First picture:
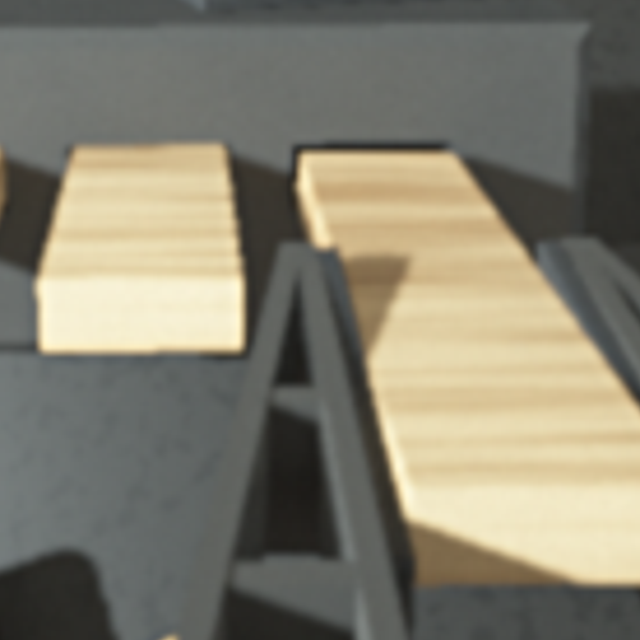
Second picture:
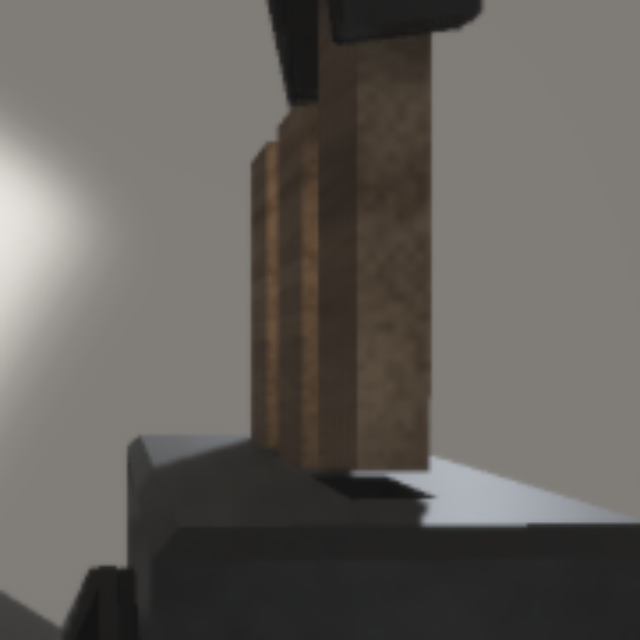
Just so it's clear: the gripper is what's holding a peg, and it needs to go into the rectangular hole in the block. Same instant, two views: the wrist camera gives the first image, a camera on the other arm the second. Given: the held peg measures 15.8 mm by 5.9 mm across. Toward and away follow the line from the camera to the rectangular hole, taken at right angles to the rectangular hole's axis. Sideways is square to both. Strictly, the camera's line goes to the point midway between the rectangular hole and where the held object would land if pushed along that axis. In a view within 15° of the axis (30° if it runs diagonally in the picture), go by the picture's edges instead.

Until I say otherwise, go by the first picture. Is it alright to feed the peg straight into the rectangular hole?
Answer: Yes. It's lined up and straight, so push it straight in.
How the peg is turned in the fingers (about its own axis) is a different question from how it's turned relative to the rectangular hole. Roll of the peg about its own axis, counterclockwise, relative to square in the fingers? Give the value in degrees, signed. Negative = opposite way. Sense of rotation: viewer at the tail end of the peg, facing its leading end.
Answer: 0.0
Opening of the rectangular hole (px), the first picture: (372,175)
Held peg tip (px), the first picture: (375,181)
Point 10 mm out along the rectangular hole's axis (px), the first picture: (386,204)
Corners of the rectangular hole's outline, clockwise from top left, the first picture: (293,144), (453,142), (451,206), (292,209)
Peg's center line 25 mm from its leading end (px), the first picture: (416,263)
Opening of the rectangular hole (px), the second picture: (368,486)
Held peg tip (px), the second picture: (369,461)
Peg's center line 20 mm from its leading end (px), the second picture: (369,230)
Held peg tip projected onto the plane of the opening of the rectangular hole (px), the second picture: (368,486)
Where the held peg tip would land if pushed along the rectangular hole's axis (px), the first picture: (372,175)
